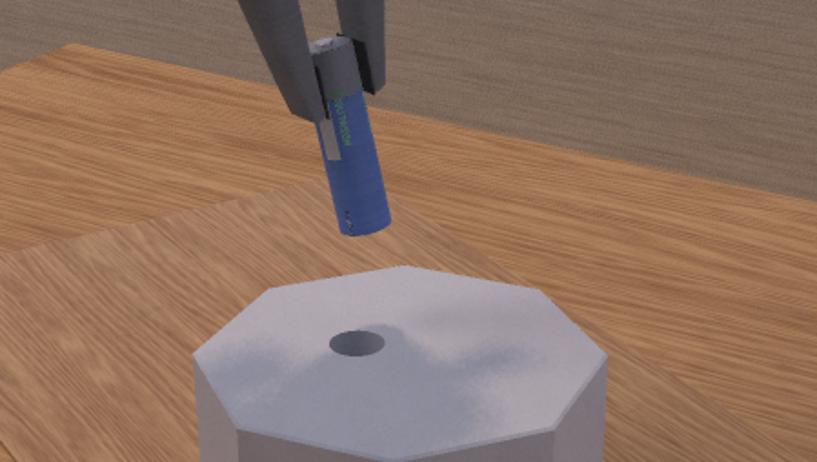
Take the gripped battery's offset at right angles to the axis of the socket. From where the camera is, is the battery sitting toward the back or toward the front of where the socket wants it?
back
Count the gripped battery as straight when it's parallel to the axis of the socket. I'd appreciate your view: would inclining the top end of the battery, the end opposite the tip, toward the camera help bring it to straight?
Yes
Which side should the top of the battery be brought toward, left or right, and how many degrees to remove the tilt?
Right, 11°
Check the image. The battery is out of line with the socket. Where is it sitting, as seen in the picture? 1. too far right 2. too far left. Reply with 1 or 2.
1
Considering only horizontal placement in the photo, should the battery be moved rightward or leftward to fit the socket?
It should be moved leftward.
